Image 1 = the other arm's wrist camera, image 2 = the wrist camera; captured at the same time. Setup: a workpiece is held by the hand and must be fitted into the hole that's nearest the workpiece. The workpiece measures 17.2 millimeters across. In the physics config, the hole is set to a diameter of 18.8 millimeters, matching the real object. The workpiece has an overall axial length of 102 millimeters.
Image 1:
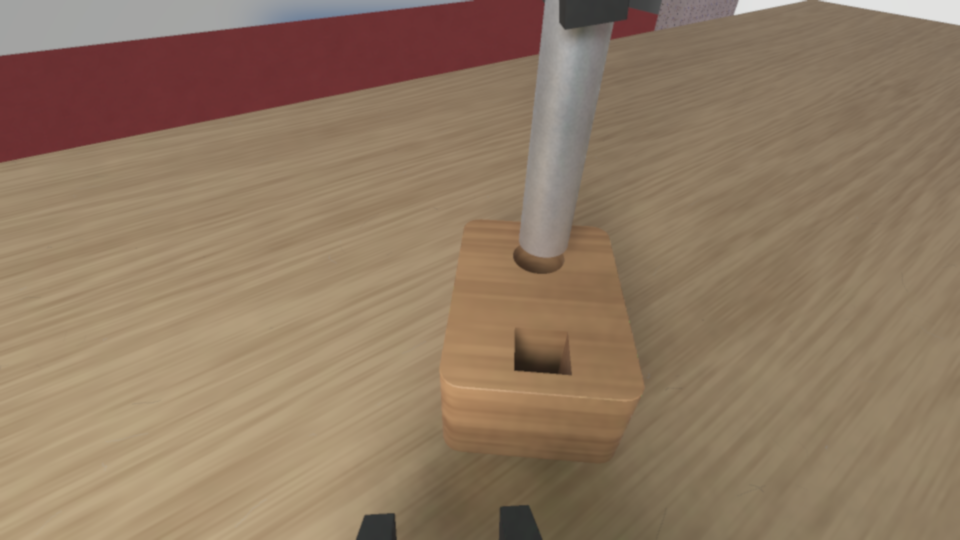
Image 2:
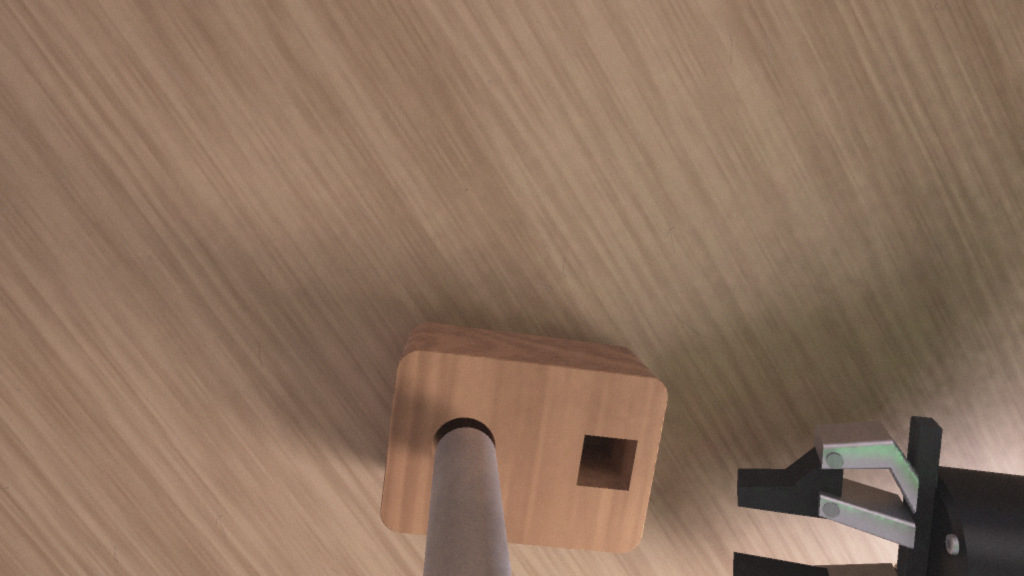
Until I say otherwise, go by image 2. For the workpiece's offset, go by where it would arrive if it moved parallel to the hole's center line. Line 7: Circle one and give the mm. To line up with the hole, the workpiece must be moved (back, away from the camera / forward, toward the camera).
Back, away from the camera, 0.8 mm

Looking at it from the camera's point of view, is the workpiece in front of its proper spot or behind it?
front
